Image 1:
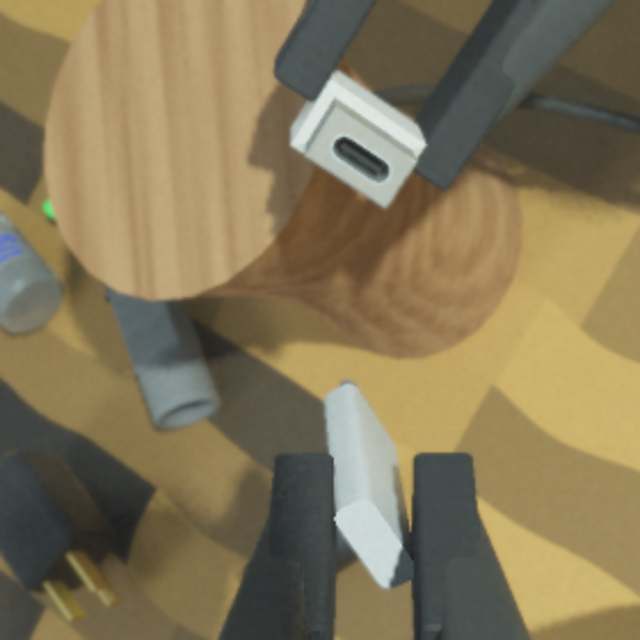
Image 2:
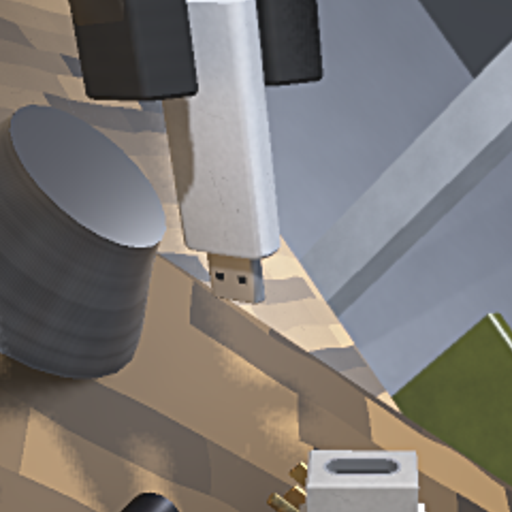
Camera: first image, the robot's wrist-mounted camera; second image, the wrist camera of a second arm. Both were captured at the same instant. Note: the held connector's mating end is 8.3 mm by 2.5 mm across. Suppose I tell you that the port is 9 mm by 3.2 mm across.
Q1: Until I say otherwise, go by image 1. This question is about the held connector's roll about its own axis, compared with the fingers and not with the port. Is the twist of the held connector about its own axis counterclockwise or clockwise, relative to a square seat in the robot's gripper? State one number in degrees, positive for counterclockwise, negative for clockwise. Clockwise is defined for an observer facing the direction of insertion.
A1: +29.1
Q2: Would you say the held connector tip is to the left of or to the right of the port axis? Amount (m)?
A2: left, 0.0050 m
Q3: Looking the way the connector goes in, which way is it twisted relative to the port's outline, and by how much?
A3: Clockwise, 26.7°
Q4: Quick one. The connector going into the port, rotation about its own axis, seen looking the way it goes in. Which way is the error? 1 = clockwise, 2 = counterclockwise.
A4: 1
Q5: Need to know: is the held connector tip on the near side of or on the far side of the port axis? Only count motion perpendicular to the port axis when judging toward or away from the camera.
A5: far side
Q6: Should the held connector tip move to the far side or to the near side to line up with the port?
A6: near side
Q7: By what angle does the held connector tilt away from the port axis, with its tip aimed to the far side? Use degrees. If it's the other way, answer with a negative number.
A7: -3.6
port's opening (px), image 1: (361, 159)
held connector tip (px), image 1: (357, 400)
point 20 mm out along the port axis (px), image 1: (368, 195)
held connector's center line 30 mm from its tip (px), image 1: (372, 512)
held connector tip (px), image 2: (239, 297)
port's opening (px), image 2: (362, 466)
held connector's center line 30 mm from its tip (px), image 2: (208, 63)
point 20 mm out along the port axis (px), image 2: (362, 318)
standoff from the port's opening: 0.0094 m
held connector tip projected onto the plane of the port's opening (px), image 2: (243, 358)
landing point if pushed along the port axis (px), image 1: (354, 375)
